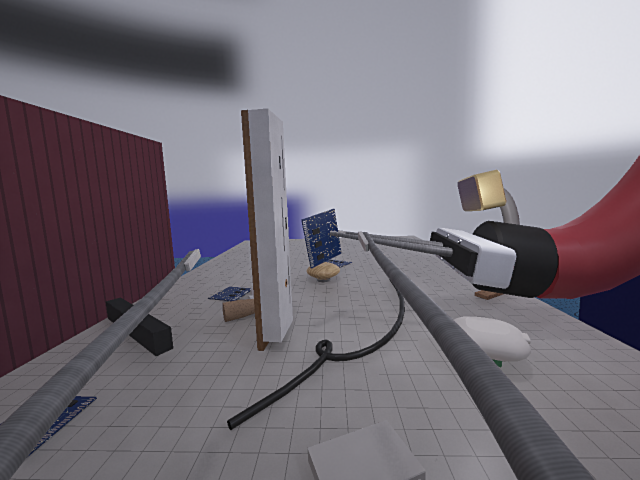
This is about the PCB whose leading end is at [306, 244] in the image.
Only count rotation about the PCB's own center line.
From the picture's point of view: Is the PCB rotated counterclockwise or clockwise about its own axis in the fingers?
clockwise
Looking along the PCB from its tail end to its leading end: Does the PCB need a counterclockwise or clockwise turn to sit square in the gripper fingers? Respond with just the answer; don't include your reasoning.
clockwise
